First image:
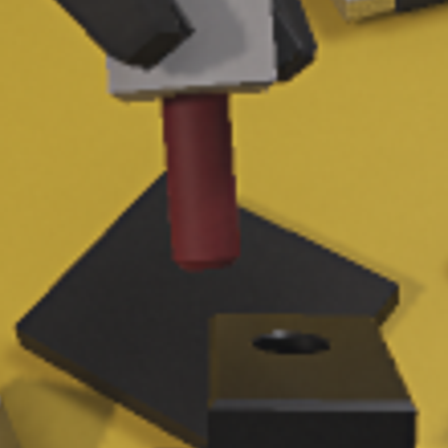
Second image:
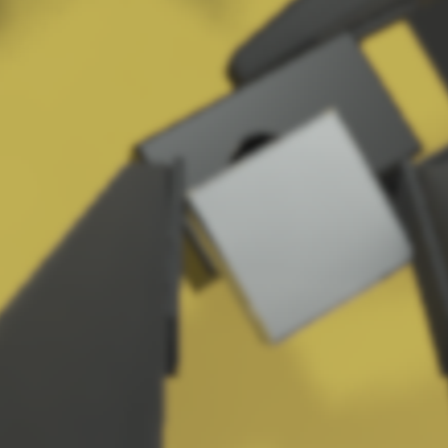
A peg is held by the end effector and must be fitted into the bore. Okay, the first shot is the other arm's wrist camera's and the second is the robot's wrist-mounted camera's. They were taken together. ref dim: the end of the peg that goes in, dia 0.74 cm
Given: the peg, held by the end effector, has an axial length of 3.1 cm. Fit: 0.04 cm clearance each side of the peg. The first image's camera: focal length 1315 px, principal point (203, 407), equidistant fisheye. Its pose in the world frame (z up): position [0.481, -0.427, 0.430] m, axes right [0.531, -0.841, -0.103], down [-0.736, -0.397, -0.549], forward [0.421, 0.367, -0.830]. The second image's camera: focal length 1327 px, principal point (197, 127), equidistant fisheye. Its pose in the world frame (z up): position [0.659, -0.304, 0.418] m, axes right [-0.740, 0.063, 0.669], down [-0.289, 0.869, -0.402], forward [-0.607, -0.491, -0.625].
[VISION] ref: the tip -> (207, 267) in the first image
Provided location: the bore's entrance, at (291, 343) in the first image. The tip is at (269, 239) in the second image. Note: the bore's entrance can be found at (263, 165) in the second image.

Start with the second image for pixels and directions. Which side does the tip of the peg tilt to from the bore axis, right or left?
right
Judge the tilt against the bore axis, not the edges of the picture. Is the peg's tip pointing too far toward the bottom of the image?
No
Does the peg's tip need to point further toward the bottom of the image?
Yes
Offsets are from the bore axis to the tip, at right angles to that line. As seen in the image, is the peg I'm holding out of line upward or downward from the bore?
downward
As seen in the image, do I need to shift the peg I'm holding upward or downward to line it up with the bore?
upward
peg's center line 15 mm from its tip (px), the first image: (197, 130)
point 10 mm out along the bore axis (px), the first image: (293, 250)
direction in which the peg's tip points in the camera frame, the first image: [0.08, 0.98, 0.19]
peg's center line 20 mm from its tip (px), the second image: (290, 232)
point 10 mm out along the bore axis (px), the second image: (277, 146)
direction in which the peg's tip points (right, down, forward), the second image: [-0.05, 0.12, 0.99]
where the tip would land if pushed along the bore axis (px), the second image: (260, 249)
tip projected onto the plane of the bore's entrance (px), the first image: (207, 327)
